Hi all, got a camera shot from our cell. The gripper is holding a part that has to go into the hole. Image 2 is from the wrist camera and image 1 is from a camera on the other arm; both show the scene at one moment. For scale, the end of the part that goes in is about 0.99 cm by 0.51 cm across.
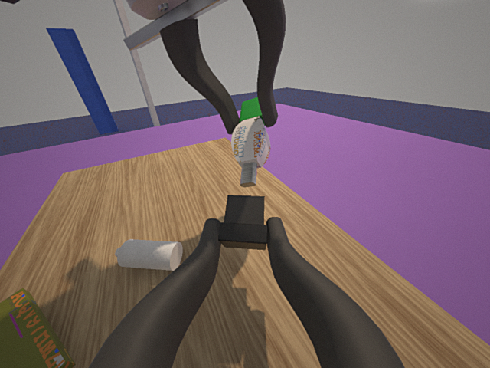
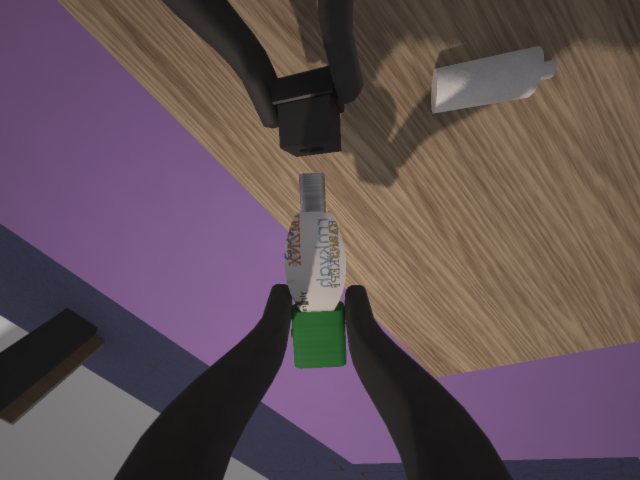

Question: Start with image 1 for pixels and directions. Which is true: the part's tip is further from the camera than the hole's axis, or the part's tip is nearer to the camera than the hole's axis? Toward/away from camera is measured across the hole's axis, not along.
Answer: nearer

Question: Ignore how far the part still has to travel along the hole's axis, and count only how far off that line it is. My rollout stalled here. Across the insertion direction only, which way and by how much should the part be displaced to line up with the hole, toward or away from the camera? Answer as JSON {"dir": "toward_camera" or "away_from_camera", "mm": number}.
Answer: {"dir": "away_from_camera", "mm": 1.7}

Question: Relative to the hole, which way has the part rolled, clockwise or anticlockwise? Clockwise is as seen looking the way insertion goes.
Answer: clockwise

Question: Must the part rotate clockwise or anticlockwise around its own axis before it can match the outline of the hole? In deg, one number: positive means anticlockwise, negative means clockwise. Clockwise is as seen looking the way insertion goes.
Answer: 19

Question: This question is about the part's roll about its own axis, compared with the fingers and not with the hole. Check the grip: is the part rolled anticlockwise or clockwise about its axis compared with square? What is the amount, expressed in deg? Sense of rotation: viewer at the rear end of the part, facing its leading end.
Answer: 0°

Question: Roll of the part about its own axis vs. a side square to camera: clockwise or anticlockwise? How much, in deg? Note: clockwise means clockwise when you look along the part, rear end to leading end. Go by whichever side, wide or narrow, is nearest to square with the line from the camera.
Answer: Hard to tell from this view: somewhere between 30° clockwise and 2° clockwise. I'd look again from closer, or from another side.
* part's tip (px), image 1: (247, 184)
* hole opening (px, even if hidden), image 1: (246, 201)
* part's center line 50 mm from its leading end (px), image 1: (252, 125)
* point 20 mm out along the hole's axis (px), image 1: (249, 171)
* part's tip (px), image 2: (311, 174)
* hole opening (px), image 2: (311, 149)
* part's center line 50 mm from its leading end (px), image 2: (317, 300)
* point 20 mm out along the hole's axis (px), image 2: (314, 201)
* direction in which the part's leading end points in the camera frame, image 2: [-0.04, -1.00, -0.09]
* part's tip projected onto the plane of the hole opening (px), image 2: (310, 148)
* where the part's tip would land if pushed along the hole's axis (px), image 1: (246, 199)

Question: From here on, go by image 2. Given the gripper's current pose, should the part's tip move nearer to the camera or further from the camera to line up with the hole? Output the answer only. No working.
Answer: further

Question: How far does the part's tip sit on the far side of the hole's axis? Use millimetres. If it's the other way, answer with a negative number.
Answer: -1.6
